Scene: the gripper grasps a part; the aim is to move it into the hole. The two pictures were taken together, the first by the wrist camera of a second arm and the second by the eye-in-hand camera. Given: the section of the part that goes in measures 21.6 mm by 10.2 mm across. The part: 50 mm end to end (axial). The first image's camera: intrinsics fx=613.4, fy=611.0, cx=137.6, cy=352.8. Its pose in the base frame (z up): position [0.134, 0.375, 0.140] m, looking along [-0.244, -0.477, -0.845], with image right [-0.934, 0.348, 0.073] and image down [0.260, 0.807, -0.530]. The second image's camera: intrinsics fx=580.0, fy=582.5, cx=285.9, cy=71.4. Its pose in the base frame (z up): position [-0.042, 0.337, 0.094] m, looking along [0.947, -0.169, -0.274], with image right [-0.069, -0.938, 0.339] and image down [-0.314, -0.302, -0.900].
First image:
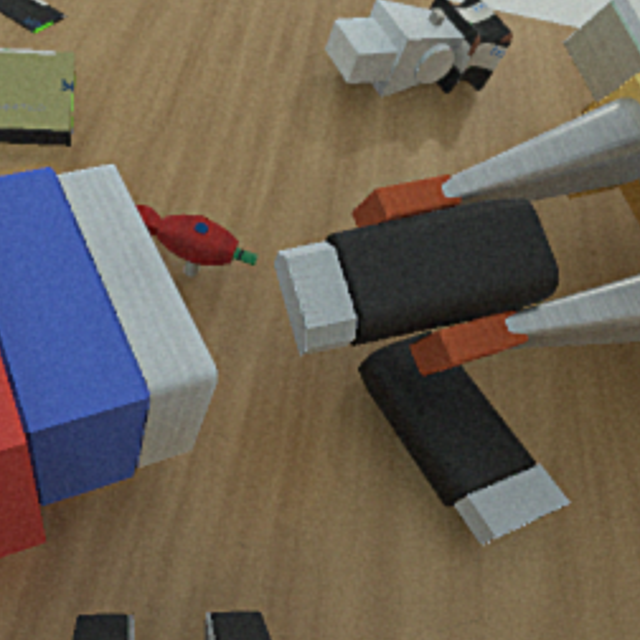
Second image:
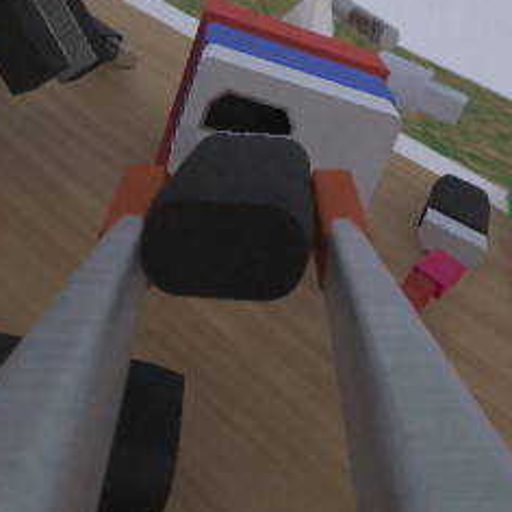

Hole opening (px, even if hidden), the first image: (173, 339)
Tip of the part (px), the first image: (290, 301)
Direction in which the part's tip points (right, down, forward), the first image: [-0.98, 0.21, -0.01]
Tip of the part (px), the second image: (254, 156)
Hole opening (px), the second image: (250, 120)
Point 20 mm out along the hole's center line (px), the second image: (251, 155)
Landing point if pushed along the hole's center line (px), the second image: (252, 111)
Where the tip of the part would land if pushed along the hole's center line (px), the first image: (175, 332)
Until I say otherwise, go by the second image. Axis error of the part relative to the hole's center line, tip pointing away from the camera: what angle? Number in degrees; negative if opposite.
13
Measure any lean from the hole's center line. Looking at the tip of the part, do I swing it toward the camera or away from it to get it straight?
Toward
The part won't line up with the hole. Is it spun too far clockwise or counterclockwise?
It's spun 17° too far counterclockwise.
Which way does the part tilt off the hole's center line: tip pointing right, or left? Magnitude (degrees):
5° right
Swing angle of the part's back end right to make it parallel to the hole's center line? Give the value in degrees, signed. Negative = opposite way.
5
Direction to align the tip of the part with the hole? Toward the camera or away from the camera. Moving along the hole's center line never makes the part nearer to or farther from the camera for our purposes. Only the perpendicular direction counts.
Away
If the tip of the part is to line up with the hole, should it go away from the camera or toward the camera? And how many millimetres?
2 mm away
